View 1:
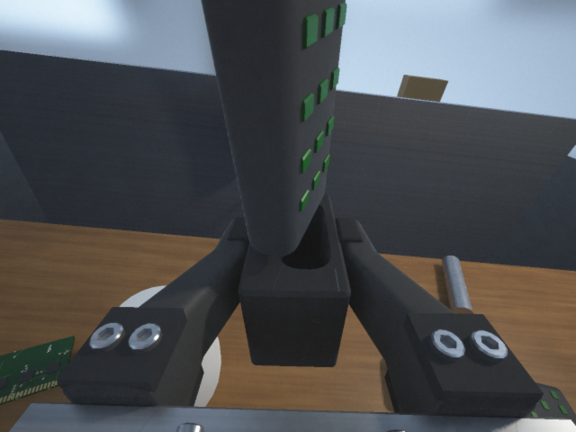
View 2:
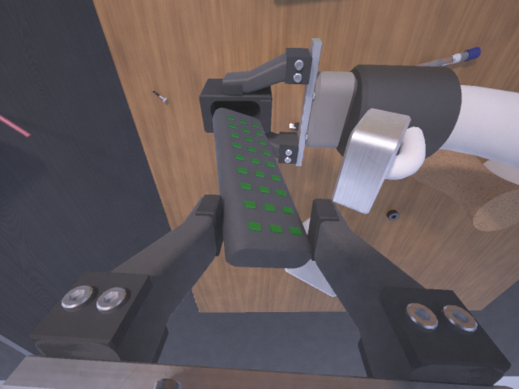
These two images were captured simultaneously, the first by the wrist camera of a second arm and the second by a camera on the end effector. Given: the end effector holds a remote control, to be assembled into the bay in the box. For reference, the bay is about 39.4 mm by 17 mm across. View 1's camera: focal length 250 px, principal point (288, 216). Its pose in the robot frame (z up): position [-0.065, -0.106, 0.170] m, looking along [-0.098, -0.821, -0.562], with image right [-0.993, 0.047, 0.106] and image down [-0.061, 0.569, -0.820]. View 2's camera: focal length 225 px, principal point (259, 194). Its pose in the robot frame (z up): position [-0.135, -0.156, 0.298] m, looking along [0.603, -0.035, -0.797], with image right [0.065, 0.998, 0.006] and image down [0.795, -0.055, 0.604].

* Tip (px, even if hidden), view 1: (290, 215)
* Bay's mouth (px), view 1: (303, 229)
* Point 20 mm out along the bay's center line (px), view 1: (305, 179)
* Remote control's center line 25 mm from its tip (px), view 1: (289, 149)
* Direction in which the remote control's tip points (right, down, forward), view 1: [0.02, 0.71, 0.70]
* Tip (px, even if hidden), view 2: (237, 121)
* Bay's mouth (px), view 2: (235, 111)
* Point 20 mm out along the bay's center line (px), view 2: (233, 123)
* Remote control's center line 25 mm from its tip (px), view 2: (241, 137)
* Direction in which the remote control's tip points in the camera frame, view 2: [-0.19, -0.68, 0.71]
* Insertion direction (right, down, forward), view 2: [-0.01, -0.69, 0.72]
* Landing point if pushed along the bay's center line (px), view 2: (237, 117)
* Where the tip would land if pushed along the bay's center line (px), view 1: (290, 231)
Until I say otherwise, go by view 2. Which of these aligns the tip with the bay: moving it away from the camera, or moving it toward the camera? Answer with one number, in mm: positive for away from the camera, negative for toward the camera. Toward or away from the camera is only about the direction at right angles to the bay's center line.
-4.5
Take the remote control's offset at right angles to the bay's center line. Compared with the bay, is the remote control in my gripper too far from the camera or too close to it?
It's too far from the camera.
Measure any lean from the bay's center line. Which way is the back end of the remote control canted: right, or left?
It's canted right.
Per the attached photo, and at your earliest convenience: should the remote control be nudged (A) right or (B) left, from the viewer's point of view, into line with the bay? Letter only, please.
B
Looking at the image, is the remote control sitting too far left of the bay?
No
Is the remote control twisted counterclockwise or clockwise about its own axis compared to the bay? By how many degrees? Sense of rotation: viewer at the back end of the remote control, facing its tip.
Clockwise, 22 deg
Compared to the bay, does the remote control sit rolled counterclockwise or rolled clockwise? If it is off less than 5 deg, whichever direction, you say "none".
Clockwise
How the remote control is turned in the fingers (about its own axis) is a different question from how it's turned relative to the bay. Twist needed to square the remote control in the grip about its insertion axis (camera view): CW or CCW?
CCW
